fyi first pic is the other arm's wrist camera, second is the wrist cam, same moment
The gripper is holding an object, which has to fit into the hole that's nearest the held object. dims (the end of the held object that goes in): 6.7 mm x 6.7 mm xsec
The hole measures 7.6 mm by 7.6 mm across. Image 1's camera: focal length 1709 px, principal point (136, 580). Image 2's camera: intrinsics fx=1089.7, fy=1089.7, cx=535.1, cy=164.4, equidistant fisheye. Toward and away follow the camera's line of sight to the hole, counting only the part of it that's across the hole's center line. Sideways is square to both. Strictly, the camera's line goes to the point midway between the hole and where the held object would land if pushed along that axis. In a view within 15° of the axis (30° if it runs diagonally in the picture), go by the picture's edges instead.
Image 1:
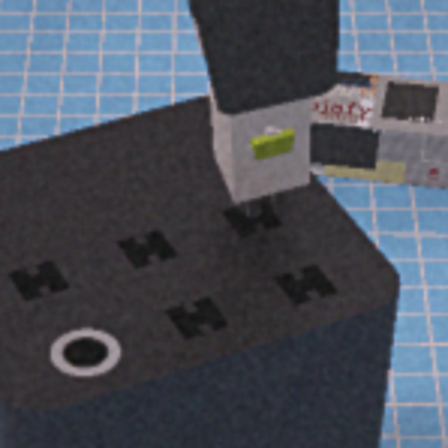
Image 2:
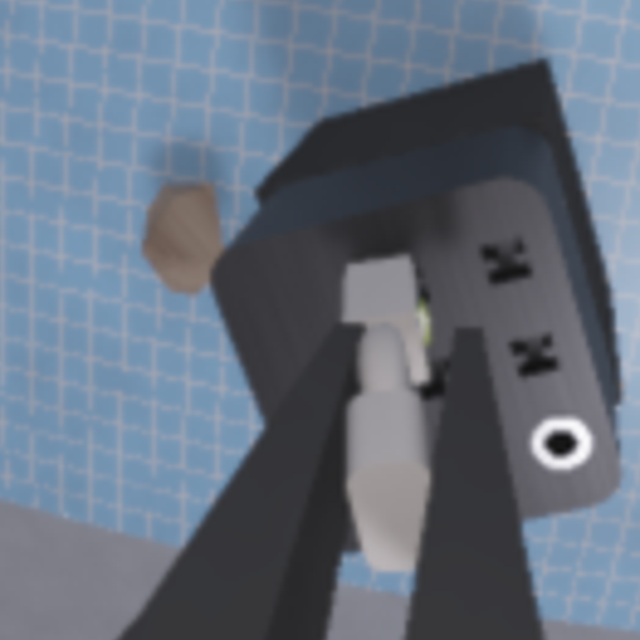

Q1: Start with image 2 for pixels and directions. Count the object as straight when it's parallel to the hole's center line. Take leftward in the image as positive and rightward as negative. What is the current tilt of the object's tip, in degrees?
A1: 11°
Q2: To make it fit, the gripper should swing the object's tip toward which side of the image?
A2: Right
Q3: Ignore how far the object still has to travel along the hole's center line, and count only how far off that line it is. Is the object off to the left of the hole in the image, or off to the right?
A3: It's off to the left.
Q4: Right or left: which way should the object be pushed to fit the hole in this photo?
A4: It should be pushed to the right.
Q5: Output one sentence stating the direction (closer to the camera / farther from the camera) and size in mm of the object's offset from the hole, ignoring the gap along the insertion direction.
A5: The object is 0.9 mm closer to the camera.
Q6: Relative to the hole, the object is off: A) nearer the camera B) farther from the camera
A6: A
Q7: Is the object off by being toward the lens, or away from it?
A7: Toward the lens, 0.9 mm.
